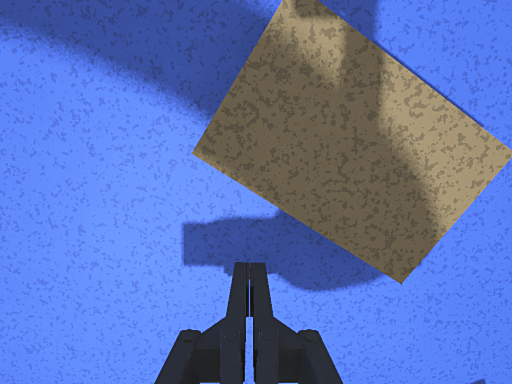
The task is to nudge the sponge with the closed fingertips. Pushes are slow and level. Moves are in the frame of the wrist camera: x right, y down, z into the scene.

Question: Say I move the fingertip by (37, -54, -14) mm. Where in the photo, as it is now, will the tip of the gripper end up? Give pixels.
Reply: (331, 167)

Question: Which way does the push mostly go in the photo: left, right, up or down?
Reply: up

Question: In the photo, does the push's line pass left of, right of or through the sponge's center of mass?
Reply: Through it

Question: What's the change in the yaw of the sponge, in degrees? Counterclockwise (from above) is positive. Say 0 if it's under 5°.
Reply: 0
